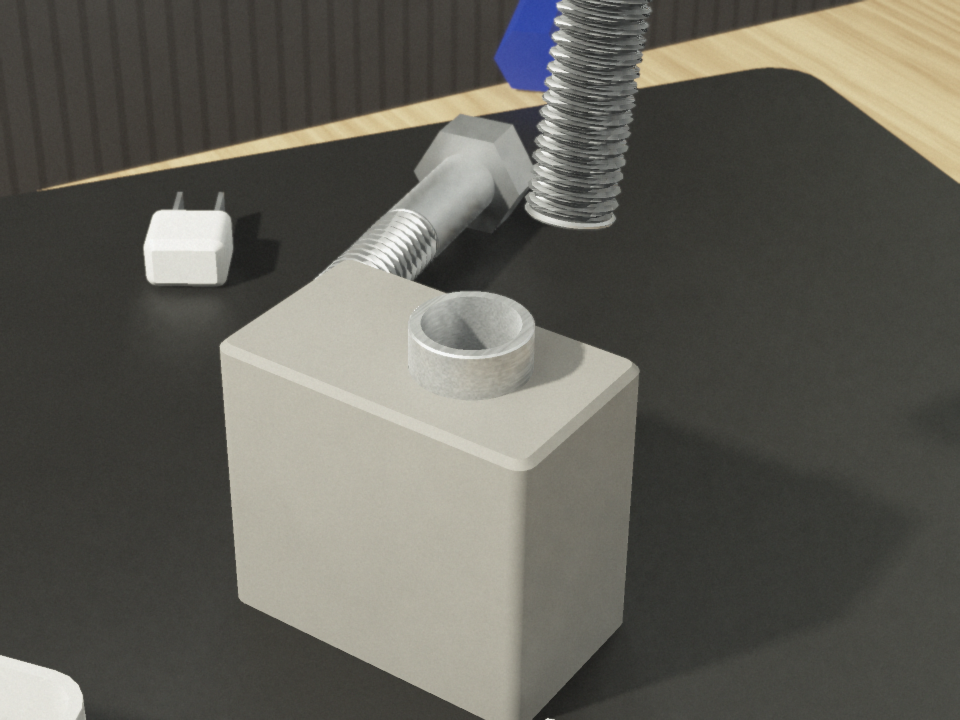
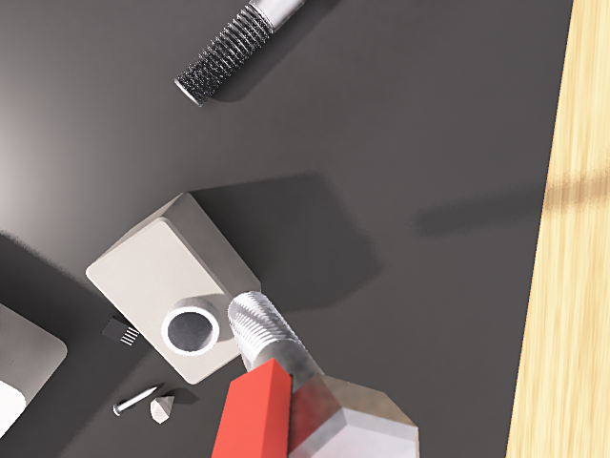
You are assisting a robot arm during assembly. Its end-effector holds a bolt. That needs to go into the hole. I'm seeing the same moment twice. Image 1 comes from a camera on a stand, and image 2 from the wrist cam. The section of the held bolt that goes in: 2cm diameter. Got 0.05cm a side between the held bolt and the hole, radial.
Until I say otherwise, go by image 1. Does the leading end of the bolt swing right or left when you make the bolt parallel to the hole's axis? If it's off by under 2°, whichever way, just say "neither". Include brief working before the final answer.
Leading end at (569, 216)
30 mm back along its center line: (592, 80)
If it were straight, that would be at (574, 87)
The difference has a component of 17.9 px right
At about 4.84 px/mm, that's 17.9 / 4.84 = 3.7 mm
Its back end leans asin(3.7 / 30) = 7° that way, so its leading end points left
Answer: Right

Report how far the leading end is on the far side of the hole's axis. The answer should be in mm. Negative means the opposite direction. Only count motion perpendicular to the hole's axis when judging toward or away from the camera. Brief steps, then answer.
Image 1: leading end at (569, 216), hole at (471, 322)
Image 2: leading end at (249, 311), hole at (190, 332)
Let g be the gap along the axis, d the offset away from image 1's camera, and s the offset to the right in image 1
s ≈ 20.0 mm
In image 1 it looks 23.0 mm out along the axis: 0.85 g + 0.53 d - 0.02 s = 23.0
In image 2 it looks -14.0 mm out along the axis: 0.49 g - 0.87 d + 0.07 s = -14.0
Solving: g = 12.2 mm, d = 24.6 mm
Answer: 24.6

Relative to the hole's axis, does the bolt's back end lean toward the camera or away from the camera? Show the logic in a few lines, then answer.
If it were straight, the bolt would be seen about 62° from end-on
It's seen about 72° from end-on
Its back end leans 72 - 62 = 10° away from the camera, so its leading end points toward the camera
Answer: Away

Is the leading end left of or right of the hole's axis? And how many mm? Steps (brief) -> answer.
Leading end at (569, 216), hole at (471, 322)
Gap along the axis ≈ 12.2 mm
Pushed straight in, it lands at (567, 265)
Its miss has a component of 94.2 px right
Scale that way ≈ 4.71 px/mm
Offset = 94.2 / 4.71 = 20.0 mm
Answer: Right, 20.0 mm
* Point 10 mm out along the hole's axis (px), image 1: (471, 281)
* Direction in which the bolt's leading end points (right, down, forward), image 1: [-0.14, 0.91, 0.38]
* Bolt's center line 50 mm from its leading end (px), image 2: (276, 359)
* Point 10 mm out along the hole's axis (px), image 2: (187, 342)
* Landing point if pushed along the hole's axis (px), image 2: (249, 300)
